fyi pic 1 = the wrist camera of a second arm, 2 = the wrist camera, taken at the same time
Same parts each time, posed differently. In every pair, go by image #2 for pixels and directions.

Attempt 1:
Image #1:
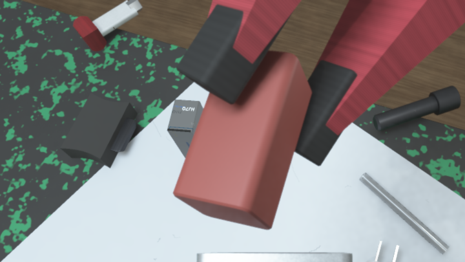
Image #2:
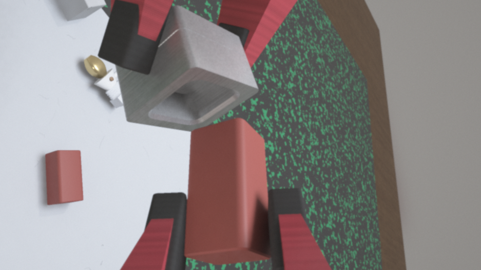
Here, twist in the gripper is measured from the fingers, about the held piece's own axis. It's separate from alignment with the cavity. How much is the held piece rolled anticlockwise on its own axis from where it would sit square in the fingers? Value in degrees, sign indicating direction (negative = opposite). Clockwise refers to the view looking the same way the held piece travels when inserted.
24.5
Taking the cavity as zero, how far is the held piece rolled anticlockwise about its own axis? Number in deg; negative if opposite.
-14.0
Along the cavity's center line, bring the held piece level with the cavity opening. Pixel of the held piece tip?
(220, 112)
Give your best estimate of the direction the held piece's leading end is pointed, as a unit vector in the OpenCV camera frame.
[-0.03, -0.87, 0.49]

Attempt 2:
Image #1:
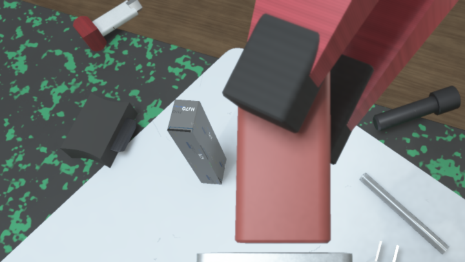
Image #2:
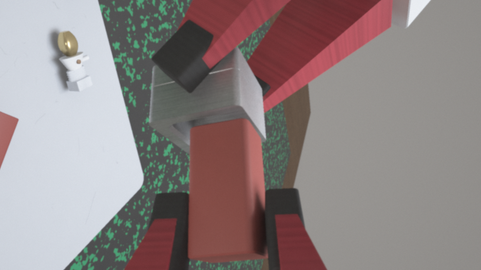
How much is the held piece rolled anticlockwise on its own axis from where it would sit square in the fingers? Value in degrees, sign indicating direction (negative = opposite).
15.0
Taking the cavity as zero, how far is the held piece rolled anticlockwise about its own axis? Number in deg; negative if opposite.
-1.7
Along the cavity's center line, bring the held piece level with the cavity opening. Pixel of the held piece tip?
(226, 127)
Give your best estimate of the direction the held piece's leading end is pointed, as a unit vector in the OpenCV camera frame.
[-0.05, -0.90, 0.43]
